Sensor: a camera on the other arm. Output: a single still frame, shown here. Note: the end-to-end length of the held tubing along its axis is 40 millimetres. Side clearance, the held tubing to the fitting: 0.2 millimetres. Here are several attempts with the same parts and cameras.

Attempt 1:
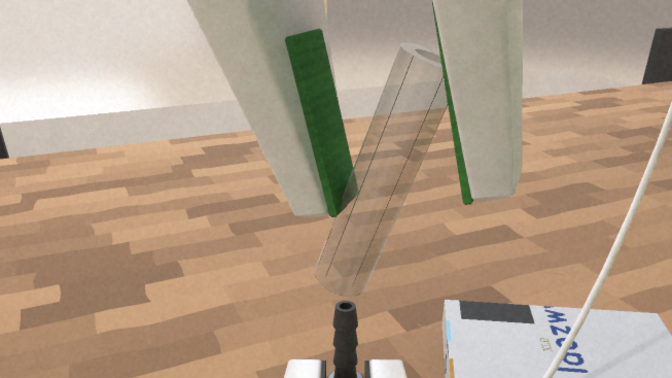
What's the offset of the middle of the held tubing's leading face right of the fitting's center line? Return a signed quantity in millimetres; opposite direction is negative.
-1.1
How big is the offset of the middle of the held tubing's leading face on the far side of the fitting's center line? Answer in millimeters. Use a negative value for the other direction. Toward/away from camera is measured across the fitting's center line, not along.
0.3

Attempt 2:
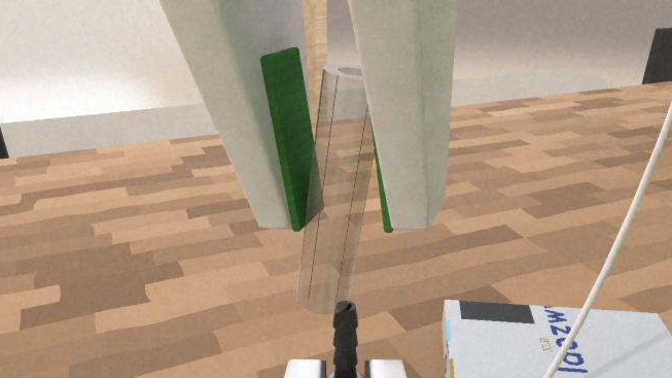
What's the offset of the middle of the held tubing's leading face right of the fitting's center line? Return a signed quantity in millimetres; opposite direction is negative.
-4.2
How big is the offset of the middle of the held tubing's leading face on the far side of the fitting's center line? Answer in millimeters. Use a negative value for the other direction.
0.9

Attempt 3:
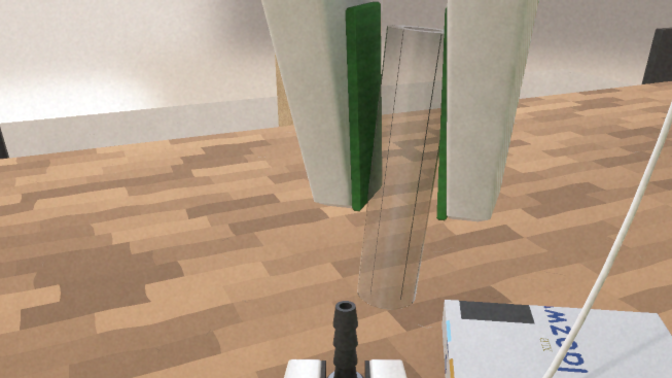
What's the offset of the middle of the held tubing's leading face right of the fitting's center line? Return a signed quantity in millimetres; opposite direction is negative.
6.9
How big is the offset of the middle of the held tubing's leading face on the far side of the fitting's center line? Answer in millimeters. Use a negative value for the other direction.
-7.2
